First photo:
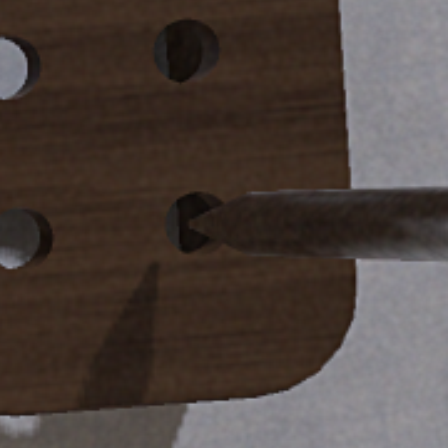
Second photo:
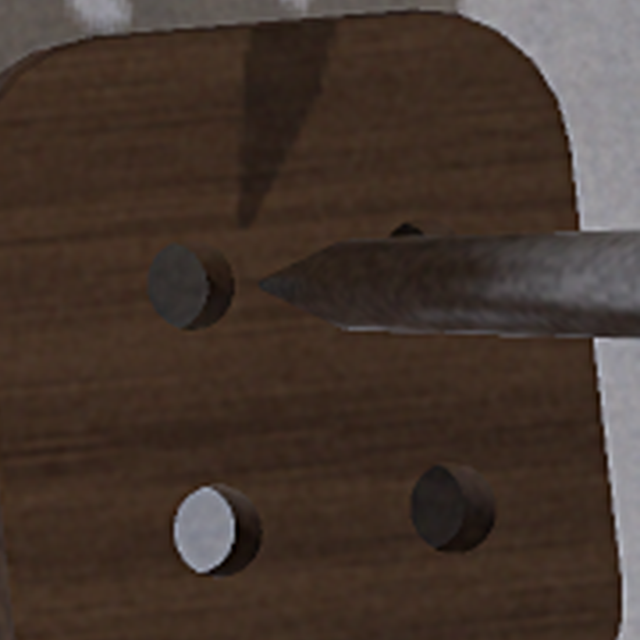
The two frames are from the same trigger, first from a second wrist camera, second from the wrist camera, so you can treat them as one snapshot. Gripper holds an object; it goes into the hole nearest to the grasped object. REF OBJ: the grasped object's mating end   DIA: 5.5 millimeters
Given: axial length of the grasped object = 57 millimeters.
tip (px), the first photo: (192, 223)
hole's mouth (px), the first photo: (198, 223)
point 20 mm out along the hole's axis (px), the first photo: (349, 233)
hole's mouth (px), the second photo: (190, 284)
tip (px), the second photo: (264, 284)
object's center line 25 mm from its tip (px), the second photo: (582, 284)
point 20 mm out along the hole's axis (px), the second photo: (433, 270)
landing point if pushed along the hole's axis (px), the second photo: (227, 286)
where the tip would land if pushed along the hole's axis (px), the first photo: (170, 222)

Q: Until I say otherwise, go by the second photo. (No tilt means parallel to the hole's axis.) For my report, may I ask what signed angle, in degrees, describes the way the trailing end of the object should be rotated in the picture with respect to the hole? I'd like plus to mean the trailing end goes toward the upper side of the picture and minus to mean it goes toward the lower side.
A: +2°

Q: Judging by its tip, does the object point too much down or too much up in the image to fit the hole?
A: up

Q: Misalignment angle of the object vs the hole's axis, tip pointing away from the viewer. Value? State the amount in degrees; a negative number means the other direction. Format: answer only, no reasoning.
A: 3

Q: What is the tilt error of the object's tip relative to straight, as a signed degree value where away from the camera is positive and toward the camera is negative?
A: +3°

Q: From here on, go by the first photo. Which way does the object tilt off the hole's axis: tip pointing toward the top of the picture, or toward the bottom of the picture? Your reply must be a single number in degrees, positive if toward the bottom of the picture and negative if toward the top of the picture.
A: 2

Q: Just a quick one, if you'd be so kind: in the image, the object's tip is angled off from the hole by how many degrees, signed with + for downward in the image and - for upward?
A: +2°
